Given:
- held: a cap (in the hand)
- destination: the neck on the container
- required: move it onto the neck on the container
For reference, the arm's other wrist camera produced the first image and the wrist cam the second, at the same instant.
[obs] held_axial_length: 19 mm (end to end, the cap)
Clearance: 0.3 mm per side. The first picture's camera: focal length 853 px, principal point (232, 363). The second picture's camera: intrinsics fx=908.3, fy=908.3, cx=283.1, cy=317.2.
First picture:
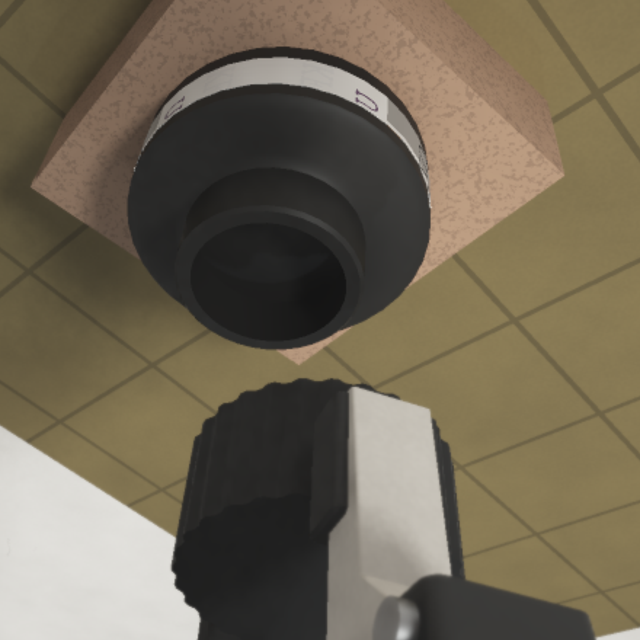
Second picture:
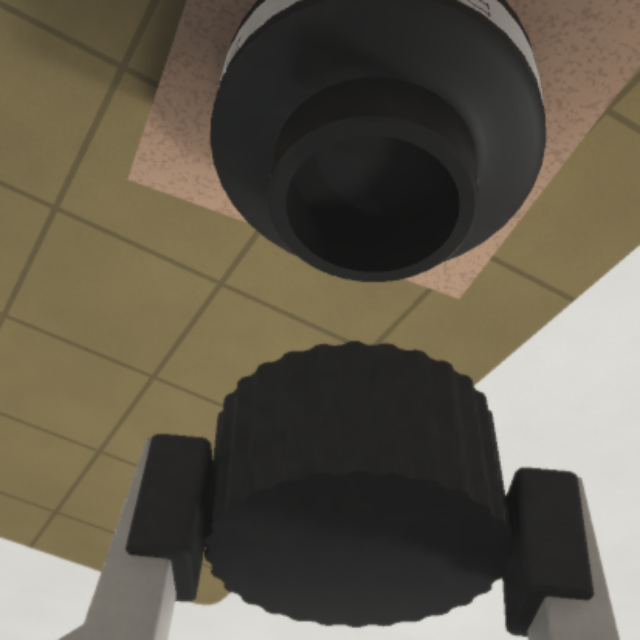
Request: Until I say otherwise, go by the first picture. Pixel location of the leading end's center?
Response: (319, 470)

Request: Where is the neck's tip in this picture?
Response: (267, 285)

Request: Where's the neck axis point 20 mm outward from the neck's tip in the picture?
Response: (254, 373)

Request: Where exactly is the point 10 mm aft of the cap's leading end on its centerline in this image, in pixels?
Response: (317, 528)

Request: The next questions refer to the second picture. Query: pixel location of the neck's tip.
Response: (371, 208)

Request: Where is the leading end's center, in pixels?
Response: (353, 433)

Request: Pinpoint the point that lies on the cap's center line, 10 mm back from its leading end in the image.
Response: (355, 496)

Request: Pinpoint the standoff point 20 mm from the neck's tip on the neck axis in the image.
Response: (367, 300)

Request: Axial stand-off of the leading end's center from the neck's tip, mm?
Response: 34.0 mm

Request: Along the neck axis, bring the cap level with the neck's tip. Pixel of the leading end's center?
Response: (363, 265)

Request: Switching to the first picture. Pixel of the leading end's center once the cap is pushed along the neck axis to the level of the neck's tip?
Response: (331, 309)

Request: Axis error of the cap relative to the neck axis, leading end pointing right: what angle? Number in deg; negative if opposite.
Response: -1

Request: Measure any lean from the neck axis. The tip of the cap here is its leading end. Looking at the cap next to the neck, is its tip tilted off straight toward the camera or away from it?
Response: Its tip is tilted off away from the camera.

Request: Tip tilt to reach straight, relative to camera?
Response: 4° toward the camera.

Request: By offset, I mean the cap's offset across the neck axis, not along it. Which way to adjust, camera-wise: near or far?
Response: Near.

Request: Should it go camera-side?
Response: Yes.

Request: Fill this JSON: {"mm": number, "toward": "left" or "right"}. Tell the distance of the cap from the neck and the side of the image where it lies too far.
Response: {"mm": 11.2, "toward": "right"}

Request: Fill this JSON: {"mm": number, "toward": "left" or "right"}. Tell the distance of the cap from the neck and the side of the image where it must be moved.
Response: {"mm": 11.2, "toward": "left"}
